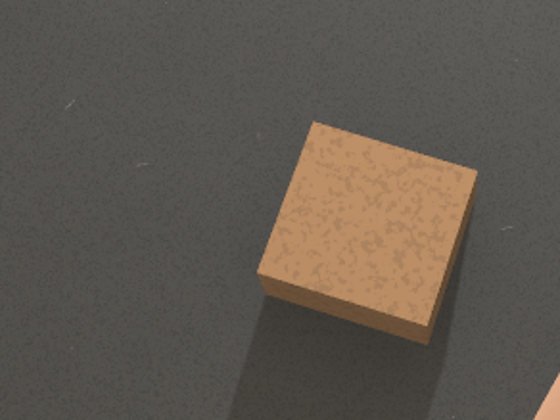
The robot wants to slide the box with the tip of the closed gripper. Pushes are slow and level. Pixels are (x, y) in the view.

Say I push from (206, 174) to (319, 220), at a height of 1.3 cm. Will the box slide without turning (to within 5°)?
Yes
